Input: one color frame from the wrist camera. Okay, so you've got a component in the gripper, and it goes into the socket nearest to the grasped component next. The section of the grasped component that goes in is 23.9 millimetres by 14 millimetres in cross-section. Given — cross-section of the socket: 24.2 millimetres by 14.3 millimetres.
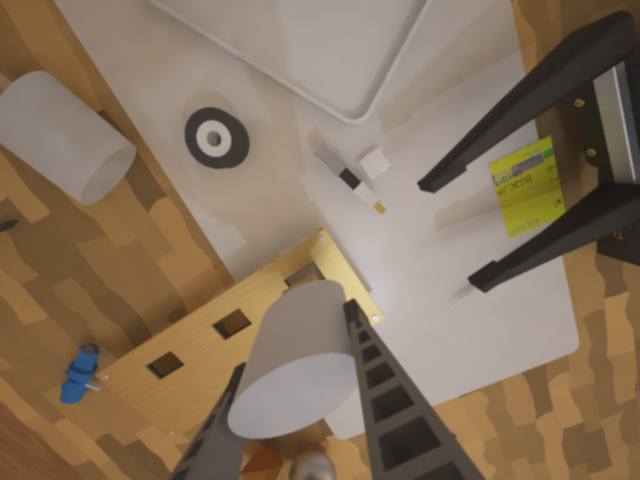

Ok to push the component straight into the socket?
Yes. It's lined up and straight, so guide it straight in.
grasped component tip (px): (303, 289)
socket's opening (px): (304, 279)
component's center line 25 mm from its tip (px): (301, 310)
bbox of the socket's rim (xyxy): [285, 263, 324, 296]
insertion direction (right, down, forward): [-0.04, -0.29, 0.96]
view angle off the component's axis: 28°
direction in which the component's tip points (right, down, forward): [-0.04, -0.29, 0.96]
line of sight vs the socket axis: 25°
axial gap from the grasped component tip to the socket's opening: 14.6 mm
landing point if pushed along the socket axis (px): (304, 279)
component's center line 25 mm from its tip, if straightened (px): (301, 310)
